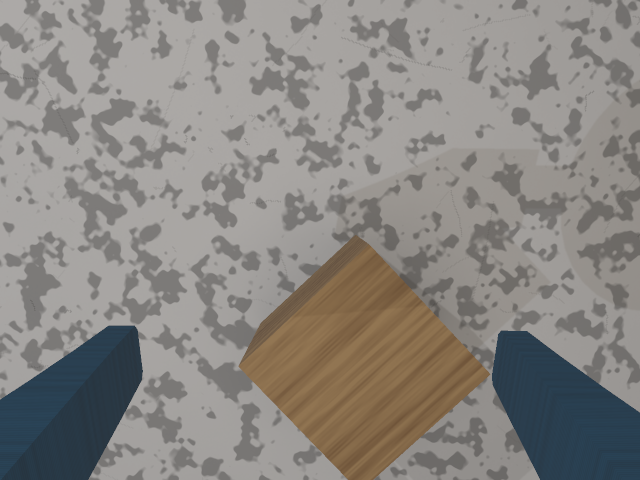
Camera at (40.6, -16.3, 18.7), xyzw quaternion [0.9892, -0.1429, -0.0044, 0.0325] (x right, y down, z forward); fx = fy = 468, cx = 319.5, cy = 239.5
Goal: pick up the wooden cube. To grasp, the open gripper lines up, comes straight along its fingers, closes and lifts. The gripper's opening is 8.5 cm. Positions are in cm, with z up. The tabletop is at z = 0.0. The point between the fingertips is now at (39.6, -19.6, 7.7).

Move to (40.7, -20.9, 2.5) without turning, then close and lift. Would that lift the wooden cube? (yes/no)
yes
